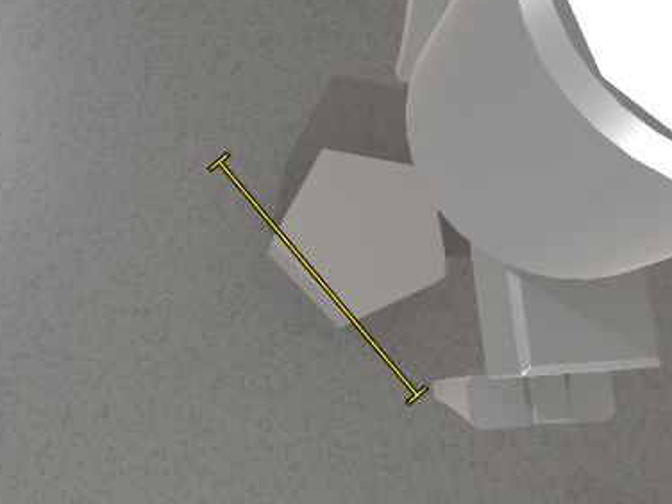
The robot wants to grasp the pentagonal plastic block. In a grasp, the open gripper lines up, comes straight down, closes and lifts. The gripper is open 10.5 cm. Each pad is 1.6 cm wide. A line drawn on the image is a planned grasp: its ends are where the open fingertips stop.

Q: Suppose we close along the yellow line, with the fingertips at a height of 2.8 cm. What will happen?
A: The fingers miss it, and close on air.
